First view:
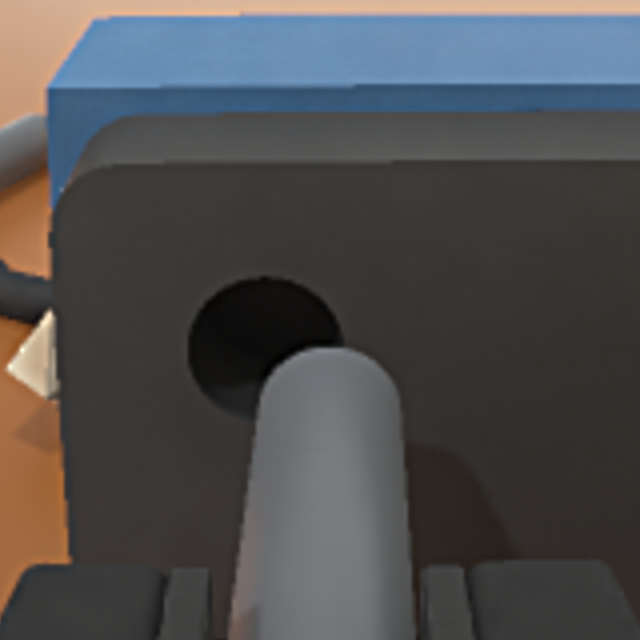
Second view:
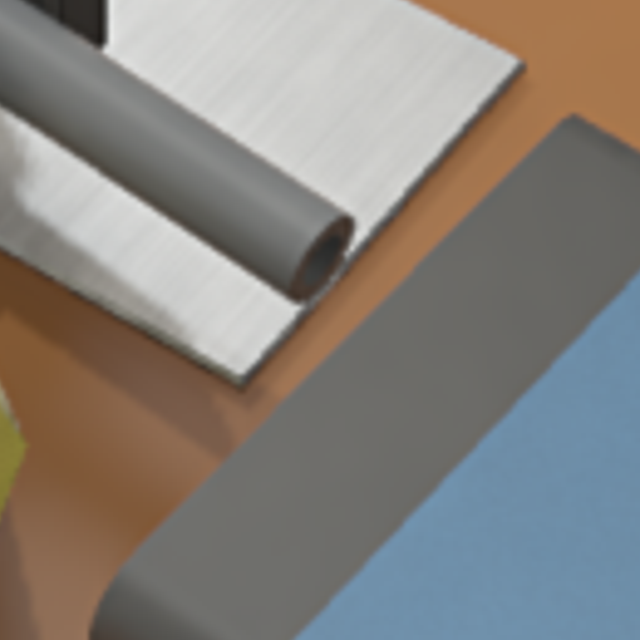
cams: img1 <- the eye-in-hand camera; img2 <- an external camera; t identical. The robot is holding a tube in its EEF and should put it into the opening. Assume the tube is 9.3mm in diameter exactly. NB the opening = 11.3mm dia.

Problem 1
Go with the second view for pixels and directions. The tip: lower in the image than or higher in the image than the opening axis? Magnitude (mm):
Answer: lower, 3.5 mm

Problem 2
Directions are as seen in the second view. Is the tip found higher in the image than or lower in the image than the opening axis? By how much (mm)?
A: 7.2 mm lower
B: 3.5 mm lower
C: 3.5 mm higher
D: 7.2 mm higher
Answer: B

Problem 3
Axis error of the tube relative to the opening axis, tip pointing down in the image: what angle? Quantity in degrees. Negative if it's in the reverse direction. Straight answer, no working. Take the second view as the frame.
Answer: +1.4

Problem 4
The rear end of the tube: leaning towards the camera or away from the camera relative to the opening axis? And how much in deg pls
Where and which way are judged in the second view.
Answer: away, 0.3°

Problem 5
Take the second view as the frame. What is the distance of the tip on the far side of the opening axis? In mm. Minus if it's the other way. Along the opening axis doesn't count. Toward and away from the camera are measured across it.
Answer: -2.7

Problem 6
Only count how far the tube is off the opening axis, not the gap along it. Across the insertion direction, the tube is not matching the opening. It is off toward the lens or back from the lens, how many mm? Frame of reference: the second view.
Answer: Toward the lens, 2.7 mm.
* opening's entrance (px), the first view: (265, 351)
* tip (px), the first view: (329, 413)
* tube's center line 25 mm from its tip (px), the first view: (323, 600)
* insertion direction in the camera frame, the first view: [0.01, -0.30, 0.95]
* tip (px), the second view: (322, 259)
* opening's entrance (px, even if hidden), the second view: (467, 301)
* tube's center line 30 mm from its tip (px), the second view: (60, 86)
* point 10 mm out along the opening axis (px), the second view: (373, 242)
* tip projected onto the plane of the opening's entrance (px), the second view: (436, 331)
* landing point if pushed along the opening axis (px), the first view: (328, 347)

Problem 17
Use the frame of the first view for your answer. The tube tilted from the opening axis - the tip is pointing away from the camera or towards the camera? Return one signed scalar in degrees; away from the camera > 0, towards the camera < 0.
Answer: +0.5
